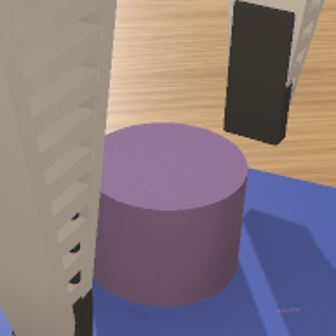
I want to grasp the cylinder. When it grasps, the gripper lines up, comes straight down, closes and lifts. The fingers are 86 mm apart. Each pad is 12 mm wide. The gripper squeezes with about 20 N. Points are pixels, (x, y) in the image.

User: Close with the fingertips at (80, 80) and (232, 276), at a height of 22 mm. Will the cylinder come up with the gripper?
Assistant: Yes.
